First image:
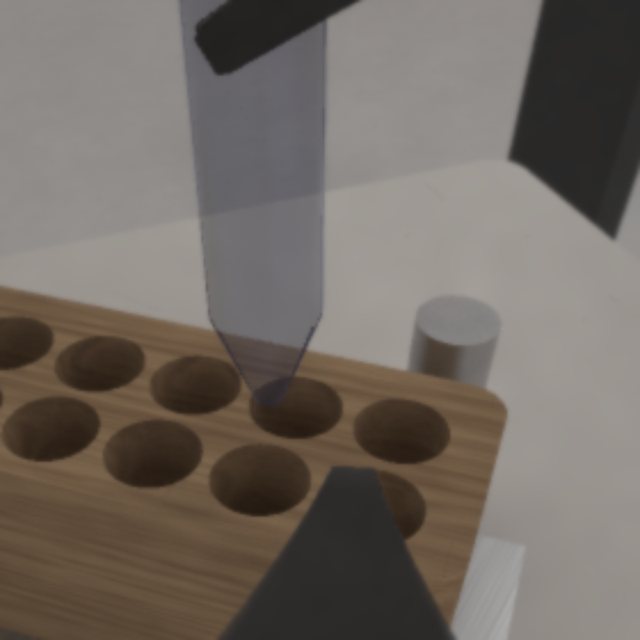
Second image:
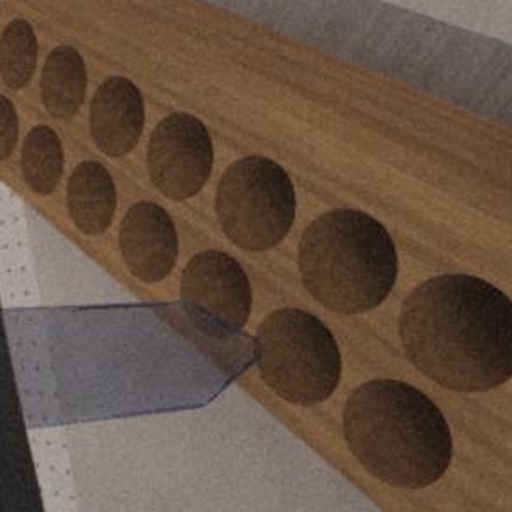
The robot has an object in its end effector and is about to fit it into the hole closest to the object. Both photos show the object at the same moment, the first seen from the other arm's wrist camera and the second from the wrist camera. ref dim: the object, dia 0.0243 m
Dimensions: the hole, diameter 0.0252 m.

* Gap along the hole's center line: 19.5 mm
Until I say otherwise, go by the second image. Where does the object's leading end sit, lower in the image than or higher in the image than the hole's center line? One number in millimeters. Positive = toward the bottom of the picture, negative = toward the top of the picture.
-4.1
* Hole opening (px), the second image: [295, 356]
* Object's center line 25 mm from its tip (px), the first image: [265, 297]
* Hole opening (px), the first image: [260, 478]
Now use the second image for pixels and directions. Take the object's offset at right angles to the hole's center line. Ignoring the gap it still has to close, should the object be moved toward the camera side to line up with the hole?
No
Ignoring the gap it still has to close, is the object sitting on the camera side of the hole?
Yes
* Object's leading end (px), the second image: [252, 349]
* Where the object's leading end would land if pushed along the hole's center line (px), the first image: [269, 462]
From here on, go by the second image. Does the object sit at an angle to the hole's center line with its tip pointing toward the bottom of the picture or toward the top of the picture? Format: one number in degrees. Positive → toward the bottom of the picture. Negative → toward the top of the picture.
6
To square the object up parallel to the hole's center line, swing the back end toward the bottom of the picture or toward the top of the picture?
Down
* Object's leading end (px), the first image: [269, 399]
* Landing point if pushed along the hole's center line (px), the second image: [306, 337]
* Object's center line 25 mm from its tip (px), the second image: [174, 355]
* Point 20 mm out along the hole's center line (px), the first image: [259, 414]
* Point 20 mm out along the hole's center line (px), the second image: [240, 370]
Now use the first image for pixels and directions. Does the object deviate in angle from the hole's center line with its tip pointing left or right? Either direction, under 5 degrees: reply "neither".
neither
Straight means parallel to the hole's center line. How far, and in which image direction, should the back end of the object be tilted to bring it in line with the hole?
2° to the right
